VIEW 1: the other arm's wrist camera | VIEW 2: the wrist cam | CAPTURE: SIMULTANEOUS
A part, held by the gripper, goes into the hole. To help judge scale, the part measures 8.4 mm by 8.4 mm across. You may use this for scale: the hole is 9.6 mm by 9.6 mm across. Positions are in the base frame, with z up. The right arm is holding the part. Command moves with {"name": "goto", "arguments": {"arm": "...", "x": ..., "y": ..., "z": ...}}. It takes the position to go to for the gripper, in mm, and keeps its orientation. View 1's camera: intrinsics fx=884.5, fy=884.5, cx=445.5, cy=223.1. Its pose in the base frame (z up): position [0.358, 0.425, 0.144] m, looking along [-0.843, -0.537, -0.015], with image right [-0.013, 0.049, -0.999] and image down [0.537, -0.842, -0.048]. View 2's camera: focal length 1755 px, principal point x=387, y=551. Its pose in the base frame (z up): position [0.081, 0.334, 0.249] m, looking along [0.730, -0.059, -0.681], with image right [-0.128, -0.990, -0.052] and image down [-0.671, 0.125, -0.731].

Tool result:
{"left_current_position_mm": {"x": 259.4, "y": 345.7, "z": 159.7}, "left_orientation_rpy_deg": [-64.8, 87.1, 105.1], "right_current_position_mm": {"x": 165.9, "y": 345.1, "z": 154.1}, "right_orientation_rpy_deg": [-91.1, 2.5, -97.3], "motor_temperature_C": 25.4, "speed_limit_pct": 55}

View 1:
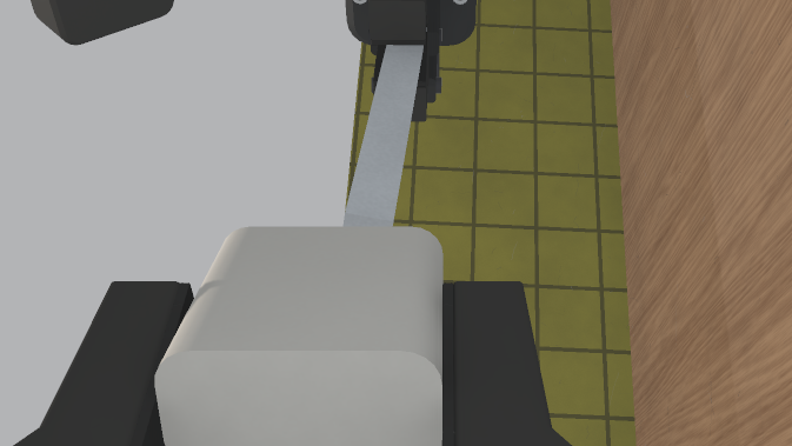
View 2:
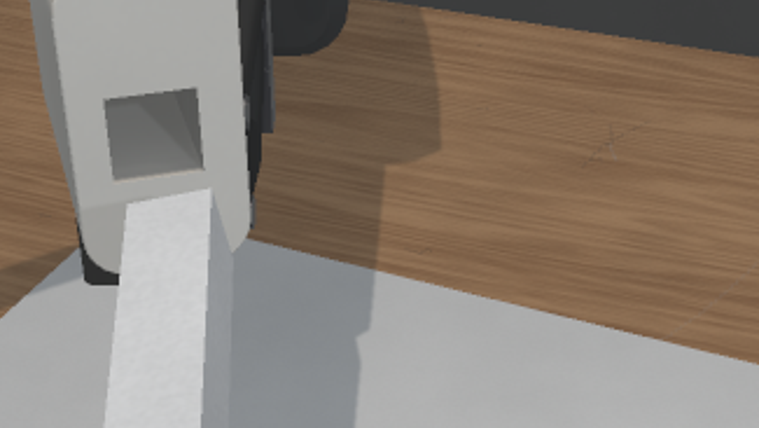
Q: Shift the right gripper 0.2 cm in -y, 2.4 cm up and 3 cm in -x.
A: {"name": "goto", "arguments": {"arm": "right", "x": 135.9, "y": 343.1, "z": 178.1}}
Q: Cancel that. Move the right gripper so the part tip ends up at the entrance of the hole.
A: {"name": "goto", "arguments": {"arm": "right", "x": 180.3, "y": 346.8, "z": 156.7}}
